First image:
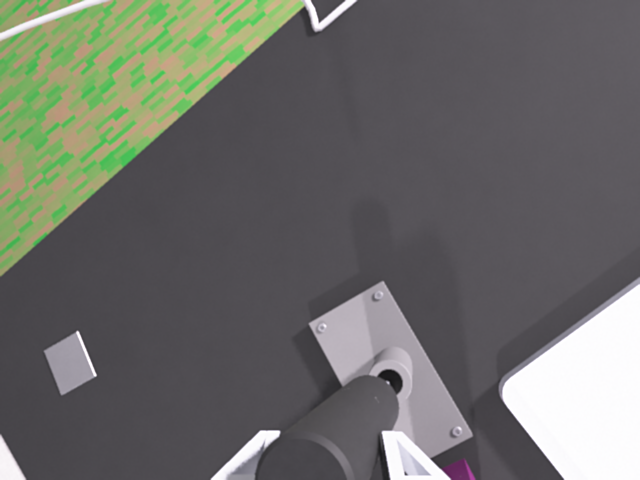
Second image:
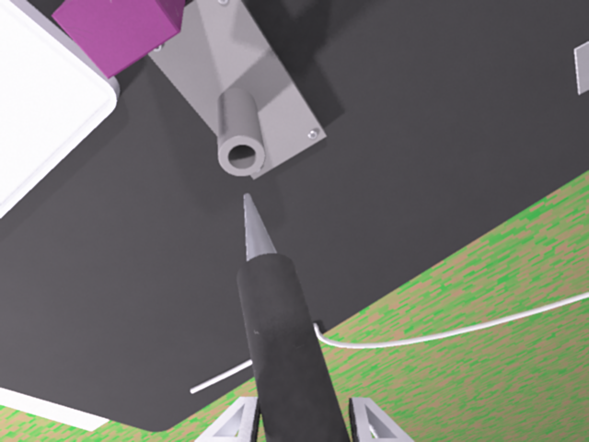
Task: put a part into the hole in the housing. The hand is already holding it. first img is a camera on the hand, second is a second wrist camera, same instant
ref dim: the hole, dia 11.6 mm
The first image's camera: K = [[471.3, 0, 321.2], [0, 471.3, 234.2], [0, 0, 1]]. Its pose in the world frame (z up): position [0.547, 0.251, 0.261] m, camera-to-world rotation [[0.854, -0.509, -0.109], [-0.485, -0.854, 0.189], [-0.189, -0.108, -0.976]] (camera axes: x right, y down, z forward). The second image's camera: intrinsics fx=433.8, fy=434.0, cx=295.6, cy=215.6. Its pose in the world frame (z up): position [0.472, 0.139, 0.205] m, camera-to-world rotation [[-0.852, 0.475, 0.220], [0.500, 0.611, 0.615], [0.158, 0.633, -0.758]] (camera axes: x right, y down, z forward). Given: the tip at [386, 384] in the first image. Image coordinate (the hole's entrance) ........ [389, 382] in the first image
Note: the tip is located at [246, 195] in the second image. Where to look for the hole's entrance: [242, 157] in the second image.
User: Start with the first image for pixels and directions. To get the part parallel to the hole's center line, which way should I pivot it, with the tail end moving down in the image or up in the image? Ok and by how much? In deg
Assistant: Down, 2°
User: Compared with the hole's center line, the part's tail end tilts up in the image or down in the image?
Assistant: Up
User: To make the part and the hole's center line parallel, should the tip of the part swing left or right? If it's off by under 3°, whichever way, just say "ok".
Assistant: Left
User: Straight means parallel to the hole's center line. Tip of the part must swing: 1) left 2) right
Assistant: 1
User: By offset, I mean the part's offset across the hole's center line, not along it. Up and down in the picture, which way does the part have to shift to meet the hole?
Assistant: Down
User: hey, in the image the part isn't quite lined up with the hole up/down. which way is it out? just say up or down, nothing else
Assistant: up
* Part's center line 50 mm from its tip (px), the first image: [362, 414]
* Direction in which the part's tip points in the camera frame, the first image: [0.26, 0.14, 0.95]
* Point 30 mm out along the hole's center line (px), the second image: [247, 202]
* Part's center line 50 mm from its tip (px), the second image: [273, 302]
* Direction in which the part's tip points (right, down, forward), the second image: [-0.23, -0.65, 0.73]
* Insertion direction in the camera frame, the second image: [-0.16, -0.63, 0.76]
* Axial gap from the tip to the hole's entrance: 21.4 mm
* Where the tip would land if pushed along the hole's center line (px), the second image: [243, 164]
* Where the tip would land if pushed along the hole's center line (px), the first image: [389, 374]
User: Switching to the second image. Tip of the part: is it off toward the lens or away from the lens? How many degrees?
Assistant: Toward the lens, 2°
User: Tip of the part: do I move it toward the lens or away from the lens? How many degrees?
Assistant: Away from the lens, 2°
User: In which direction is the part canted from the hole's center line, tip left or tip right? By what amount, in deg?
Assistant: Left, 4°
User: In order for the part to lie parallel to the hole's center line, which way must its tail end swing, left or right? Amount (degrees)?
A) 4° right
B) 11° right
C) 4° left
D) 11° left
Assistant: C
